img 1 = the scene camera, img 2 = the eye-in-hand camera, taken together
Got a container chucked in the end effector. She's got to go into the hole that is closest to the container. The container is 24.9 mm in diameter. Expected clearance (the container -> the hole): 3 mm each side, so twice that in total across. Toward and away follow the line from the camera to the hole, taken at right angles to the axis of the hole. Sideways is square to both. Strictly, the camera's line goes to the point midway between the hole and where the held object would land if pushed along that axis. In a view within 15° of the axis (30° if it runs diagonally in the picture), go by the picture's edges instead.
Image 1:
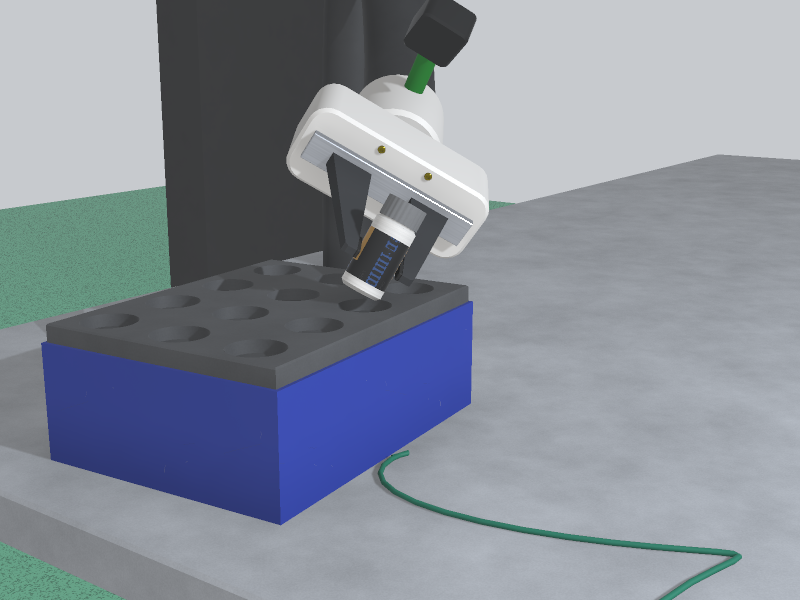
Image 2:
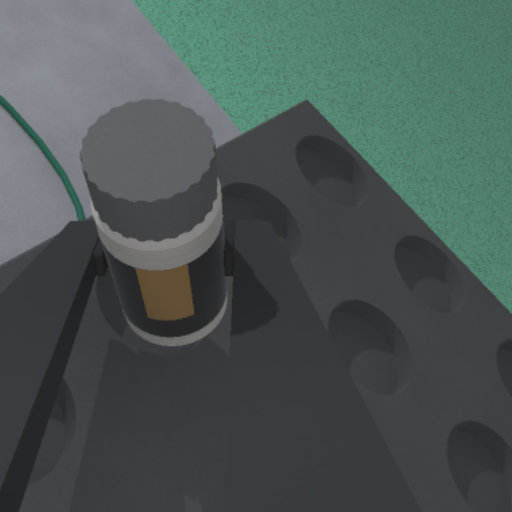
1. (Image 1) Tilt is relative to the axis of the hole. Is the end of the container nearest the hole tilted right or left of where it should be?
left
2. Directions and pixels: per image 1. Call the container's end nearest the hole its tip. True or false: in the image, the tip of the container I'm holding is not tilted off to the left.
False
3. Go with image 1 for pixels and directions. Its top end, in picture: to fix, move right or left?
left
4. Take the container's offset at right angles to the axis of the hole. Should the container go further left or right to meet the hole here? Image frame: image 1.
right
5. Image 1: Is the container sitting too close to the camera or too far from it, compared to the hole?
Too far
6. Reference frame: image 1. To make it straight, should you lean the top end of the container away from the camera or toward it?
toward
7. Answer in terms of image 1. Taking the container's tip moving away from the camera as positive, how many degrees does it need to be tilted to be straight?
10°
